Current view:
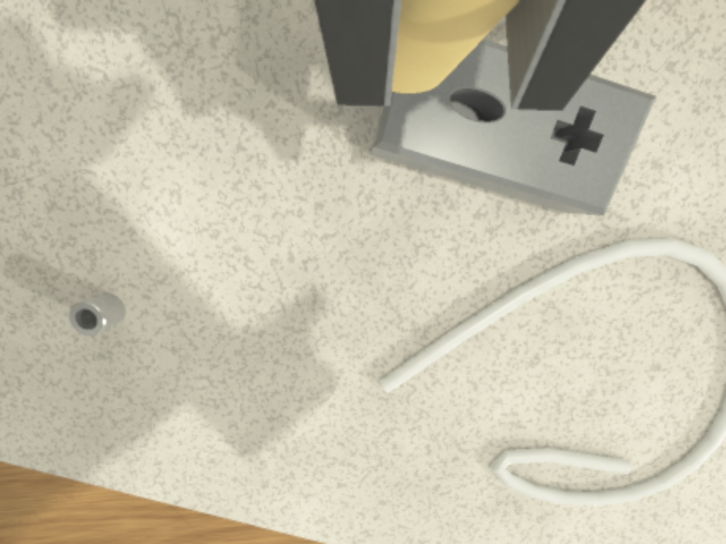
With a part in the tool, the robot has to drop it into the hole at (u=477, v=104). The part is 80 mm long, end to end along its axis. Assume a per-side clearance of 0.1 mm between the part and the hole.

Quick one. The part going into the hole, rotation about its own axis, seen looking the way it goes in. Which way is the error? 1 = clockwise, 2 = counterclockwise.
2

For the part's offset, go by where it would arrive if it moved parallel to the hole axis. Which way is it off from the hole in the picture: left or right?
Left

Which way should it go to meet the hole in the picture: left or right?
Right

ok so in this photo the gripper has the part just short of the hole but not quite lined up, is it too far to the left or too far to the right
too far to the left
